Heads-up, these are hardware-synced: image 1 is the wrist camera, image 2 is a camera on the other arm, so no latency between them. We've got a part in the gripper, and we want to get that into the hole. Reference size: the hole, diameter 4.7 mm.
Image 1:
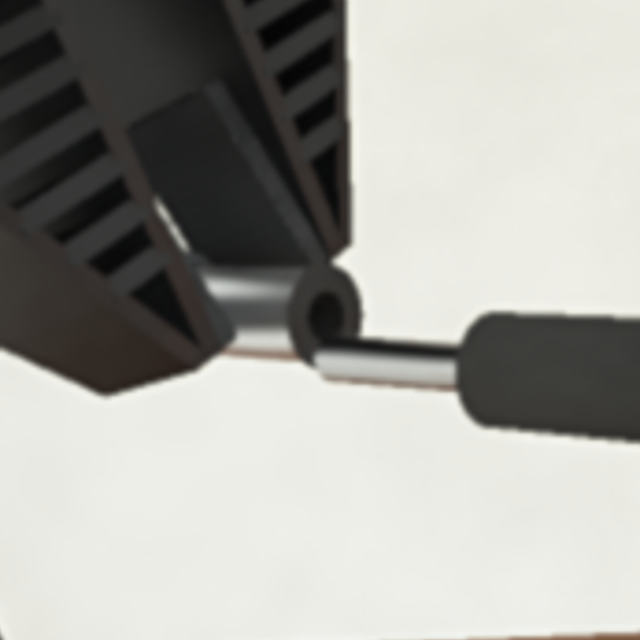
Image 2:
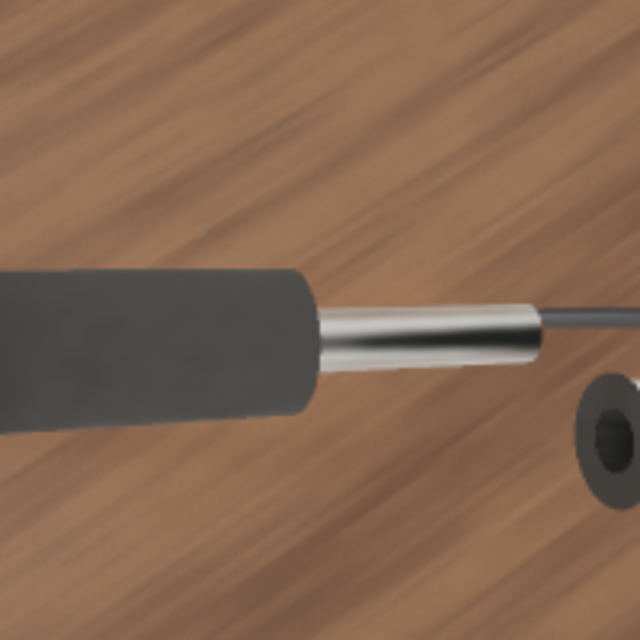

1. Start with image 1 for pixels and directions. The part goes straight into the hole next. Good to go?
No. Move the part 4 mm toward the top of the picture and 7 mm further from the camera. Then push it straight in.
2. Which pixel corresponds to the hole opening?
(325, 316)
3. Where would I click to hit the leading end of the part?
(327, 358)
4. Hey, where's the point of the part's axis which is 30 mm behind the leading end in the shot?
(622, 378)
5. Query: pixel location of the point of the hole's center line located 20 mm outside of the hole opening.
(495, 324)
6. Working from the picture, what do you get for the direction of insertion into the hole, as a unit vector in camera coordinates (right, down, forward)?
[-0.75, 0.03, 0.66]
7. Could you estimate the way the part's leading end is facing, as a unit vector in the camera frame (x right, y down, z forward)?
[-0.75, 0.03, 0.66]
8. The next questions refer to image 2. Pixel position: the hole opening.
(614, 441)
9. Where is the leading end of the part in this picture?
(533, 332)
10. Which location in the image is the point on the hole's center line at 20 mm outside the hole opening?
(367, 463)
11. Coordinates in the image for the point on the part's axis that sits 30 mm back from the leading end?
(95, 348)
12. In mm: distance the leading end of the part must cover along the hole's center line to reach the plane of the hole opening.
8 mm
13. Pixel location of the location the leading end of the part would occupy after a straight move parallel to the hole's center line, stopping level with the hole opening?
(625, 329)
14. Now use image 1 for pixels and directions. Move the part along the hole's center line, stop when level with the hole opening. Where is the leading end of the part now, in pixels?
(263, 353)
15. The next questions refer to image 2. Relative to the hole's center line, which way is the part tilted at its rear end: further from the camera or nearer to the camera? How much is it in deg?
0.0°
